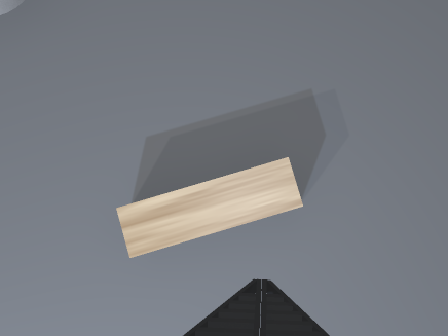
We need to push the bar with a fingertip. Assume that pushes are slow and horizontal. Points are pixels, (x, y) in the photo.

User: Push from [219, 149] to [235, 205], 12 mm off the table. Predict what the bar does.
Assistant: It slides, and turns clockwise by about 25° (seen from above).
